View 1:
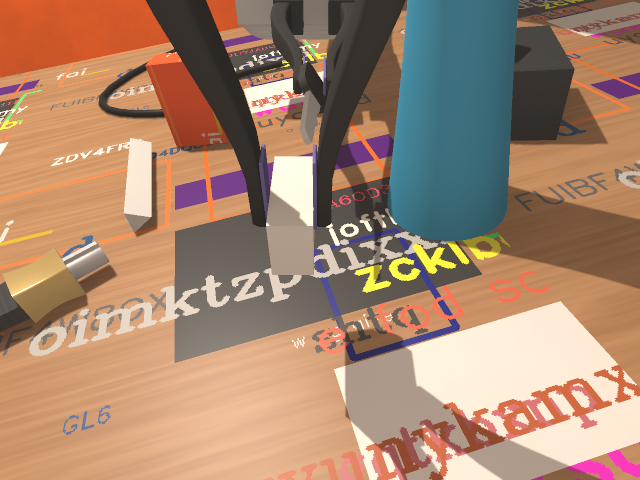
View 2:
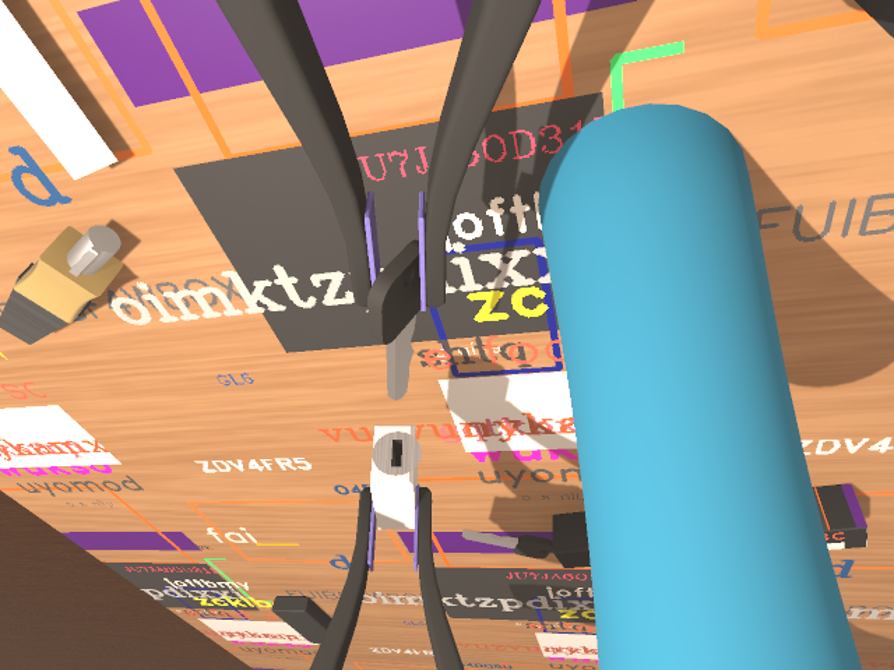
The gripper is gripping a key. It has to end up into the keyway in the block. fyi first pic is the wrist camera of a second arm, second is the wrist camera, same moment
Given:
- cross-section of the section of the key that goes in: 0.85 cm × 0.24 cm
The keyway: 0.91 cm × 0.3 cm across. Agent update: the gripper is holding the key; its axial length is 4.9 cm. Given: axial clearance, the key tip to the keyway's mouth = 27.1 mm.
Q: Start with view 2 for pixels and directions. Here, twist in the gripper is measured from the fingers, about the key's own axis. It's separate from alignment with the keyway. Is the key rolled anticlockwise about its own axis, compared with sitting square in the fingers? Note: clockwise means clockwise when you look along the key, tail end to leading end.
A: No
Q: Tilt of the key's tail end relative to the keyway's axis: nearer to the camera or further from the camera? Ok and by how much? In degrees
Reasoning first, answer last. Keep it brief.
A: Leading end at (400,392)
30 mm back along its center line: (401,322)
If it were straight, that would be at (394,317)
The difference has a component of 5.1 px nearer to the camera
At about 3.35 px/mm, that's 5.1 / 3.35 = 1.5 mm
Its tail end leans asin(1.5 / 30) = 3° that way, so its leading end points further from the camera
Answer: Nearer, 3°
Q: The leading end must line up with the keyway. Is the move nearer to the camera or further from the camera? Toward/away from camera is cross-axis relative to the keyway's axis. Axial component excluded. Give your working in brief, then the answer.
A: View 2: leading end at (400,392), keyway at (396,453)
View 1: leading end at (307,141), keyway at (299,179)
Let g be the gap along the axis, d the offset away from view 2's camera, and s the offset to the right in view 2
s ≈ 2.6 mm
In view 2 it looks 15.4 mm out along the axis: 0.48 g + 0.88 d - 0.01 s = 15.4
In view 1 it looks 14.4 mm out along the axis: 0.61 g - 0.79 d - 0.04 s = 14.4
Solving: g = 27.2 mm, d = 2.7 mm
Answer: Nearer
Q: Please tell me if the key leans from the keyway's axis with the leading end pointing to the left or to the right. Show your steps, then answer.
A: Leading end at (400,392)
30 mm back along its center line: (401,322)
If it were straight, that would be at (394,317)
The difference has a component of 6.5 px to the right
At about 4.47 px/mm, that's 6.5 / 4.47 = 1.5 mm
Its tail end leans asin(1.5 / 30) = 3° that way, so its leading end points to the left
Answer: Left
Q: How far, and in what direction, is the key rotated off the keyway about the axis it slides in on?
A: 32 degrees clockwise
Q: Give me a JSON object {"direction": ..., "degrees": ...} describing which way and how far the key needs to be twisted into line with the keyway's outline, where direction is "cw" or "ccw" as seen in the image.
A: {"direction": "ccw", "degrees": 32}
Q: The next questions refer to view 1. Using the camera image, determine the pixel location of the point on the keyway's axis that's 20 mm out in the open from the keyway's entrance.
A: (300,145)
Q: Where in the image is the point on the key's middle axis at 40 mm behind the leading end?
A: (314,87)
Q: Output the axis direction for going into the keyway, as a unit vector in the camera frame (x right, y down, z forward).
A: [0.00, 0.72, -0.70]
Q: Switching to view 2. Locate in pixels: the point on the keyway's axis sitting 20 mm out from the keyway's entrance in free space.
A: (393,416)
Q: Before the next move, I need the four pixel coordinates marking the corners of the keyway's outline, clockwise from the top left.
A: (392,439), (402,439), (401,467), (391,467)
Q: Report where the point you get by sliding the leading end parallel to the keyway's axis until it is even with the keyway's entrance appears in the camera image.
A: (405,444)
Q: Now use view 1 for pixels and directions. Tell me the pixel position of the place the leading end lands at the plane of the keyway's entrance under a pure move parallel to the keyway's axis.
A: (306,186)
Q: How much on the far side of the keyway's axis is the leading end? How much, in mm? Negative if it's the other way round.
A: +2.8
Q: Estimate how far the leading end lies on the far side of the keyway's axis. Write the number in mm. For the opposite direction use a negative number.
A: +2.8
